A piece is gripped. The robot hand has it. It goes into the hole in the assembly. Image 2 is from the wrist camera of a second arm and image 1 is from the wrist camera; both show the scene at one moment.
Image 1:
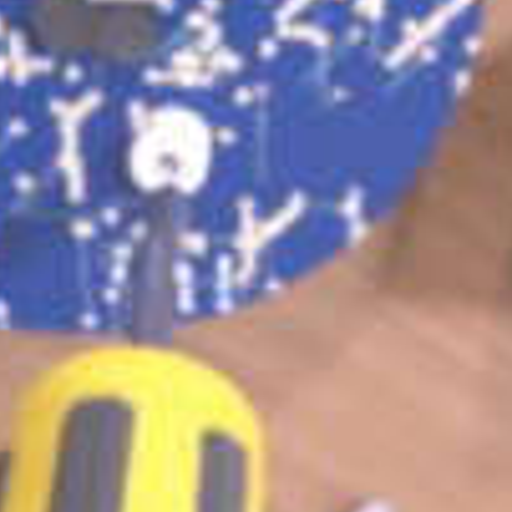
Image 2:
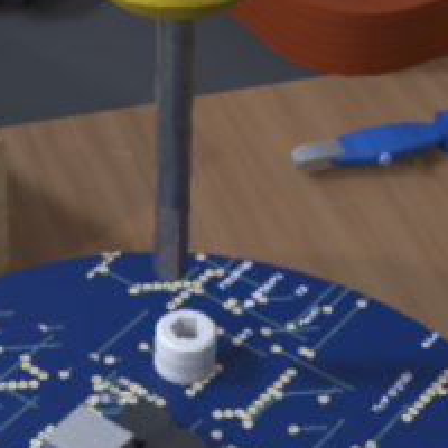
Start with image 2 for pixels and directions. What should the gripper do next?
Swing the piece's tail end 2 deg right and 3 deg closer to the camera, pivoting on its tip. Shift the piece 2 mm right and 1 mm farther from the camera. Then push it straight in.
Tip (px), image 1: (168, 195)
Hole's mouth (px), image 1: (167, 167)
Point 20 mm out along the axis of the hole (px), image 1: (137, 274)
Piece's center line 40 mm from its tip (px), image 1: (133, 464)
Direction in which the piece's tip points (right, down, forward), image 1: [-0.06, -0.63, 0.77]
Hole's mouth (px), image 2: (187, 328)
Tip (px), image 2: (170, 272)
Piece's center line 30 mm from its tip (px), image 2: (176, 33)
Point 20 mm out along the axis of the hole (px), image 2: (197, 192)
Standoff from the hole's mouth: 9 mm
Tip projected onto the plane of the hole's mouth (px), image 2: (166, 332)
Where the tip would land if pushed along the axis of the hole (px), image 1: (180, 149)
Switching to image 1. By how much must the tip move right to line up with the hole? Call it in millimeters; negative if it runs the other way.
-1
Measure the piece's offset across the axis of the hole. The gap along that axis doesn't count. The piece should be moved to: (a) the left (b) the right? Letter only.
a
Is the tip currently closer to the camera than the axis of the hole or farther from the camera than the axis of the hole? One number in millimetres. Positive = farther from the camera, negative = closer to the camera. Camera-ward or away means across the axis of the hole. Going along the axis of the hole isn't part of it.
-2
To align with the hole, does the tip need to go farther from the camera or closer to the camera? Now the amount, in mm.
Farther, 2 mm
